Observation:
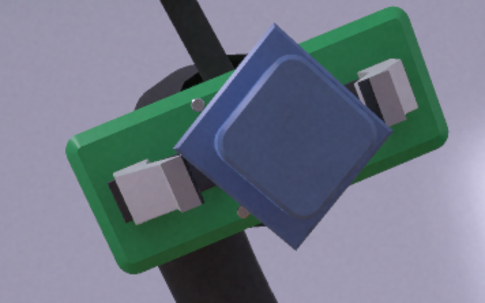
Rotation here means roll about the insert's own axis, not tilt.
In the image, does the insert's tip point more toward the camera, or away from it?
toward
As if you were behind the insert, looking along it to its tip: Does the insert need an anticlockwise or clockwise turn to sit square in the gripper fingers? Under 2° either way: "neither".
anticlockwise
